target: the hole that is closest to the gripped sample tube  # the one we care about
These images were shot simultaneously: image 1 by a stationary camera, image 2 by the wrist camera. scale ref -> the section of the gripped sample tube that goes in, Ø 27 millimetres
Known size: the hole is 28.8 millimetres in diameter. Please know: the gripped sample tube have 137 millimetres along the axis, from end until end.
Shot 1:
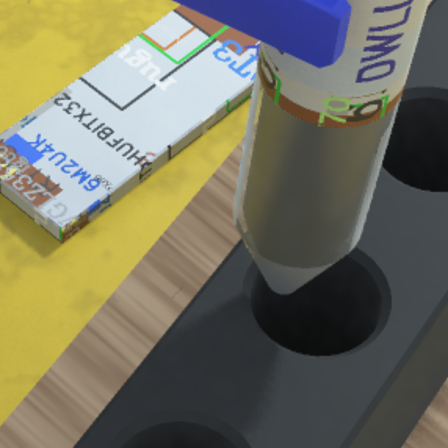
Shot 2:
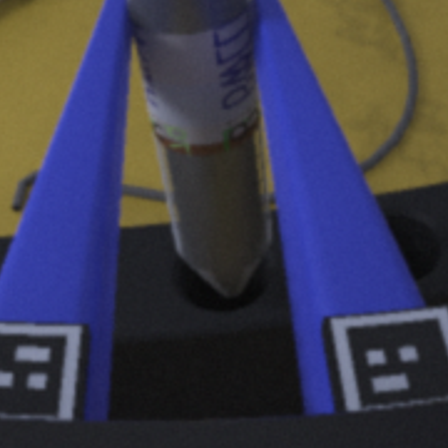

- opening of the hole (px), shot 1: (317,295)
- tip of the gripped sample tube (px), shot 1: (282,281)
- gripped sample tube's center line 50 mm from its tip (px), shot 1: (316,133)
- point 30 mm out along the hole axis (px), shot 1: (332,211)
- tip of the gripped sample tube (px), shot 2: (231,288)
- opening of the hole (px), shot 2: (224,271)
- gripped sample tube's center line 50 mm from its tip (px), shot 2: (213,170)
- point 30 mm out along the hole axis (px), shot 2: (215,207)
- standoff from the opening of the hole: 1 mm
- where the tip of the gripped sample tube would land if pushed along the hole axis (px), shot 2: (231,290)
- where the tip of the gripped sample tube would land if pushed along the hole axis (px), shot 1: (282,284)

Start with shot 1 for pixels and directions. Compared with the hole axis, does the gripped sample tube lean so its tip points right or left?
left

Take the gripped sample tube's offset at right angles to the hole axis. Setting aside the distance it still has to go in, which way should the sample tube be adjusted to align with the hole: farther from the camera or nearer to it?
Nearer

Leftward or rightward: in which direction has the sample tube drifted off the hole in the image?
Leftward

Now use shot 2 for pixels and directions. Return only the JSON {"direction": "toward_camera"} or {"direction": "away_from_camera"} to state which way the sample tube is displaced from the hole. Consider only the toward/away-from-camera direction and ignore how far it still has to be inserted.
{"direction": "toward_camera"}
